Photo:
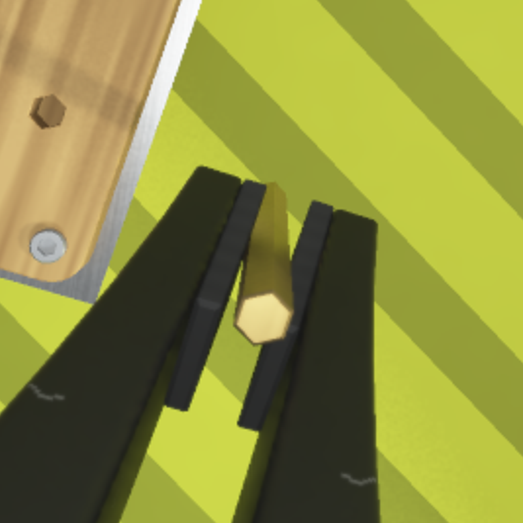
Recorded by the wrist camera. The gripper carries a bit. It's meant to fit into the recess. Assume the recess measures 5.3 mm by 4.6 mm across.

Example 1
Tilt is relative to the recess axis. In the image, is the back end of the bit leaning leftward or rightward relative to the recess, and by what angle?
Rightward, 2°
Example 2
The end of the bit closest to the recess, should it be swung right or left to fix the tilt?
It should be swung right.
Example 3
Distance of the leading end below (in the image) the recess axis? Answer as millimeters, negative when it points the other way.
12.3
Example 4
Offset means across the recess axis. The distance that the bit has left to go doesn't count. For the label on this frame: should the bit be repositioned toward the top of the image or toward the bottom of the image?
Top
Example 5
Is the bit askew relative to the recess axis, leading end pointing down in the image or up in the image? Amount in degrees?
up, 1°
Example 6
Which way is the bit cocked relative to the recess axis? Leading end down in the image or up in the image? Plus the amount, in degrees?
up, 1°
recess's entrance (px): [47, 111]
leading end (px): [269, 197]
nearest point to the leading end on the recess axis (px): [29, 114]
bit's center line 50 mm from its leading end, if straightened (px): [250, 246]
